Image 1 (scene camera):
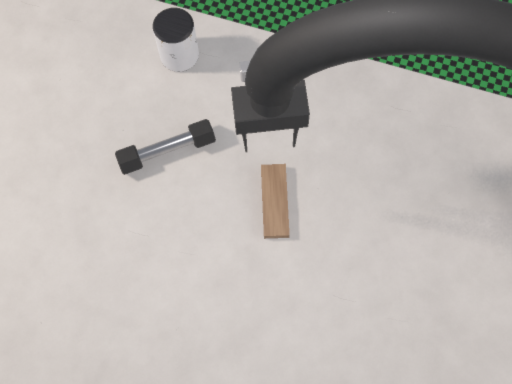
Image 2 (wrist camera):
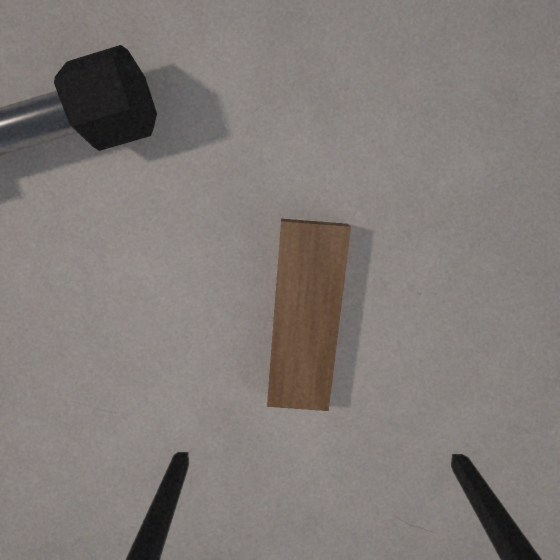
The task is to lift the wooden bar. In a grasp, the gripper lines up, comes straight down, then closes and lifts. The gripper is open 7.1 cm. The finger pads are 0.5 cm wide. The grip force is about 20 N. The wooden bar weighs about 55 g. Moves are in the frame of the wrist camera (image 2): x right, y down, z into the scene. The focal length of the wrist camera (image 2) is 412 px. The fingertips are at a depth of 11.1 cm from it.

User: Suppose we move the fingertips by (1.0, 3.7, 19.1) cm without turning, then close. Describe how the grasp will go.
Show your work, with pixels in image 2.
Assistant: Open fingertips: (260, 395) and (356, 396)
Their height above the table: 0.7 cm
Way in: clear.
The fingers overlap it by 0.9 cm from their tips.
Width at the pads: 4.4 cm
Once gripped, the pads press on it head-on.
Weight: about 55 g
Center of mass: (305, 318), 6.1 cm horizontally from the middle of where it's gripped
The pads can hold that.
Answer: It's held firmly, and lifts cleanly.

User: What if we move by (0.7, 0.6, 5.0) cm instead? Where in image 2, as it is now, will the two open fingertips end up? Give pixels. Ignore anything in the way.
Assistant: (235, 416) and (416, 417)
